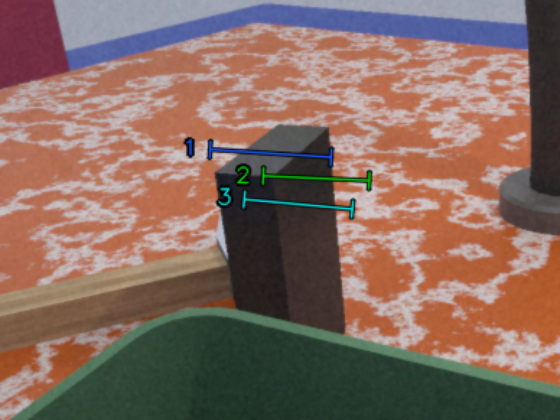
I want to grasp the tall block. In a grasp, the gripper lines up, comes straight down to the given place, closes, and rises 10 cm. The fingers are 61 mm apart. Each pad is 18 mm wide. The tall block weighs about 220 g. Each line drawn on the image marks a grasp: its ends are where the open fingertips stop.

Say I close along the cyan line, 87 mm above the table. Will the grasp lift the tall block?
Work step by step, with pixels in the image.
Open fingertips: (244, 199) and (352, 209)
Way in: clear.
The fingers overlap it by 36 mm from their tips.
Width at the pads: 28 mm
Once gripped, the pads press on it head-on.
Weight: about 220 g
Center of mass: (288, 262), 17 mm horizontally from the middle of where it's gripped
The pads can hold that.
Answer: Yes
